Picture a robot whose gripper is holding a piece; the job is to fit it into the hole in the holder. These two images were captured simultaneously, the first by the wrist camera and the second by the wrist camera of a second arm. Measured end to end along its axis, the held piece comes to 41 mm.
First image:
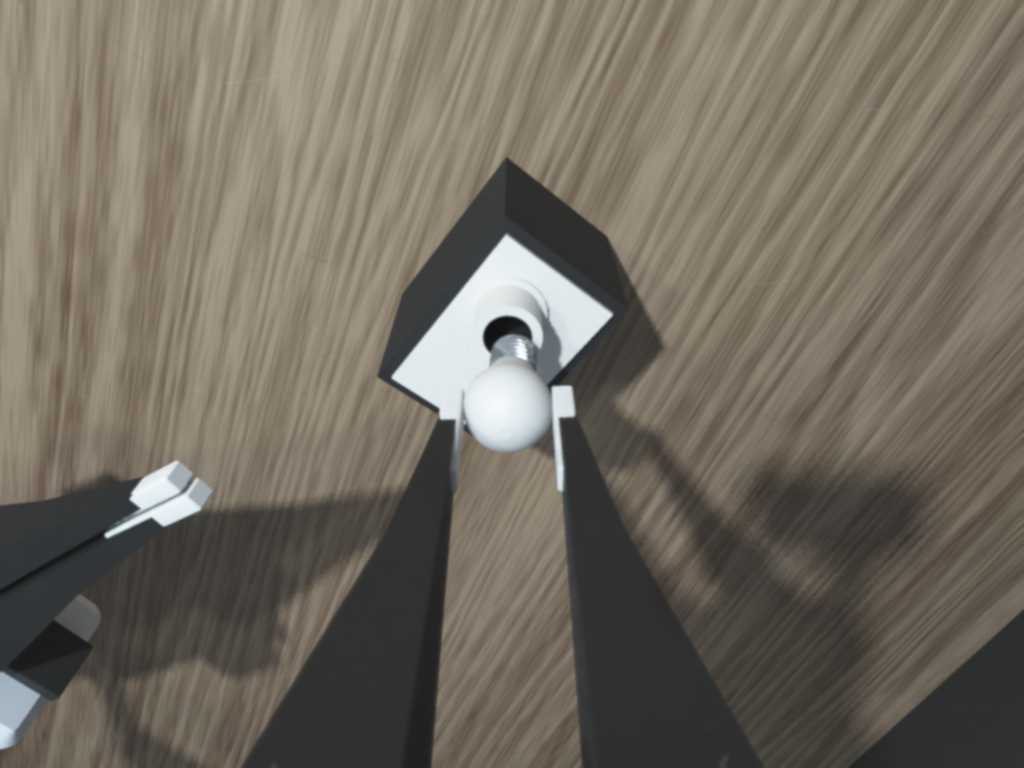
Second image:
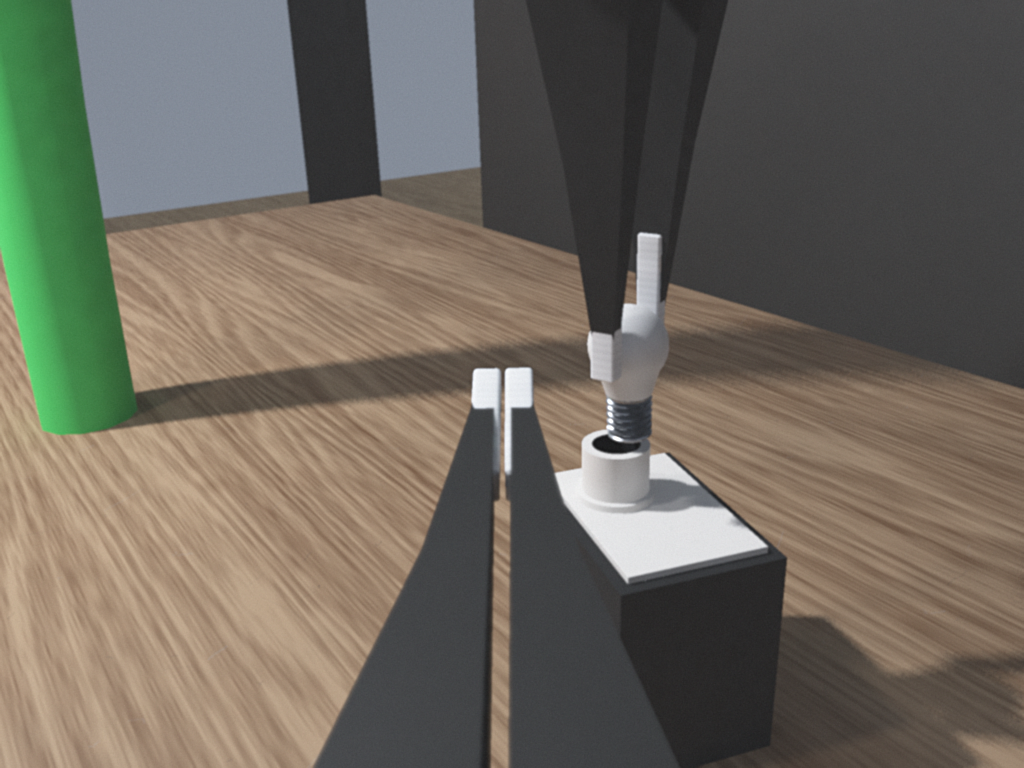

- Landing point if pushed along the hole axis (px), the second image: [629, 443]
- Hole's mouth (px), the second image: [616, 443]
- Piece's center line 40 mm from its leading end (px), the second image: [627, 309]
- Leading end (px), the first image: [514, 354]
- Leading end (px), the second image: [629, 433]
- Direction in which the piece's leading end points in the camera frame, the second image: [0.06, 0.91, 0.41]
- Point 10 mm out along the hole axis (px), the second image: [616, 413]
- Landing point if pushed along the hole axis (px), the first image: [514, 348]
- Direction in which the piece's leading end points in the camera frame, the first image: [0.05, -0.53, 0.84]
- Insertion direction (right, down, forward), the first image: [0.00, -0.54, 0.84]
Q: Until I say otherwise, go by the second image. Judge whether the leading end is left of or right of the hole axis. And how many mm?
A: Right, 4.0 mm
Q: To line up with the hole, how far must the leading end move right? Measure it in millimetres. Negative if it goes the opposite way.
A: -4.0
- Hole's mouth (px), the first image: [507, 337]
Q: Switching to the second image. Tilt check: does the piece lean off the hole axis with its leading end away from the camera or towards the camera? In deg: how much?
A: Away, 2.9°
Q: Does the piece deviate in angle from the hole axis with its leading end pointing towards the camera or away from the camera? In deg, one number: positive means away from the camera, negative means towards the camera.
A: 2.9
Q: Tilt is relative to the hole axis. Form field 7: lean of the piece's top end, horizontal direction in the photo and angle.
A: Left, 1.7°
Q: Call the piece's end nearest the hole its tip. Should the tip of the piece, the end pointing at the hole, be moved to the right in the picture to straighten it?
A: No
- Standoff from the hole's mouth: 3.6 mm
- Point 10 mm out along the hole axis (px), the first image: [507, 354]
